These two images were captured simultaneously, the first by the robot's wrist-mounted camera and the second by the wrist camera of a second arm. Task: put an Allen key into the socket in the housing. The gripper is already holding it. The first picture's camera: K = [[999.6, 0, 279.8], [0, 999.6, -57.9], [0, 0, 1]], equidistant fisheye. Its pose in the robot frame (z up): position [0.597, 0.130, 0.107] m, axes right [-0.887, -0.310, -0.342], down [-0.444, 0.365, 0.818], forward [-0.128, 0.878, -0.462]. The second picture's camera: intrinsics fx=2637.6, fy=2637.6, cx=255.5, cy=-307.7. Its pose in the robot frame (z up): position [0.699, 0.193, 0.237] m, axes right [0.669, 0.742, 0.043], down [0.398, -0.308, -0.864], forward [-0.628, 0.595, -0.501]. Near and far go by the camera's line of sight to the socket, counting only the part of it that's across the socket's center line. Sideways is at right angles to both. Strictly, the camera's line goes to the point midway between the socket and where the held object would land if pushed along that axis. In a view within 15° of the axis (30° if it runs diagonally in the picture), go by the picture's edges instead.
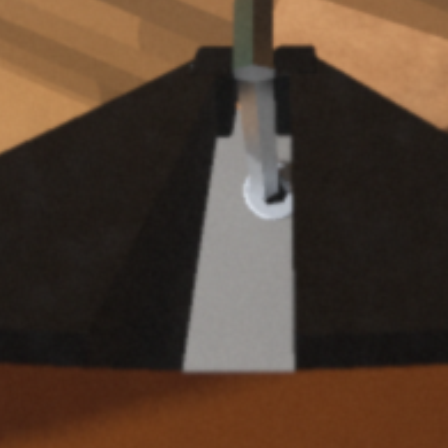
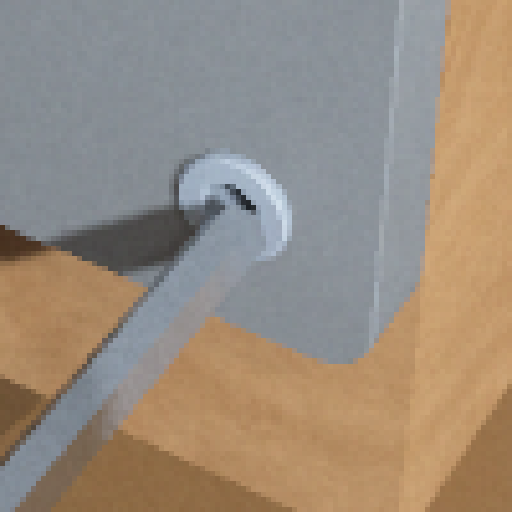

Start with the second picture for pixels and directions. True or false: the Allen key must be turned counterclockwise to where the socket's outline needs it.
False
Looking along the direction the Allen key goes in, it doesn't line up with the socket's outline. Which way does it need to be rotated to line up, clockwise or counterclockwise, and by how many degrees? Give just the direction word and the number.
clockwise 21
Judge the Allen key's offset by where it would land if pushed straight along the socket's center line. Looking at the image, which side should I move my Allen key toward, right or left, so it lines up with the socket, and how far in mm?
Left, 2 mm
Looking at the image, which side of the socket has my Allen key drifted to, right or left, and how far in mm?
Right, 2 mm
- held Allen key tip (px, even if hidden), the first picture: [264, 184]
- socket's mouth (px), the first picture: [274, 189]
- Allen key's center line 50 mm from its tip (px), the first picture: [258, 108]
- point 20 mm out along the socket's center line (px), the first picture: [274, 163]
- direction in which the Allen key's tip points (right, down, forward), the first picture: [0.01, 0.48, 0.87]
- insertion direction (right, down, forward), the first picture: [-0.01, 0.49, 0.87]
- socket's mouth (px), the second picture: [230, 211]
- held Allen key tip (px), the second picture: [241, 227]
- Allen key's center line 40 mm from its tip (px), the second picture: [30, 477]
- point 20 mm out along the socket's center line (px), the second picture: [129, 328]
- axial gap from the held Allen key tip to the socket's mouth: 2 mm
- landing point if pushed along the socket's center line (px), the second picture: [248, 218]
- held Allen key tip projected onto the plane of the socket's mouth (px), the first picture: [264, 186]
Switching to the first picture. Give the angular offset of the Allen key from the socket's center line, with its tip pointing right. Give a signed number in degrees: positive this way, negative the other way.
1
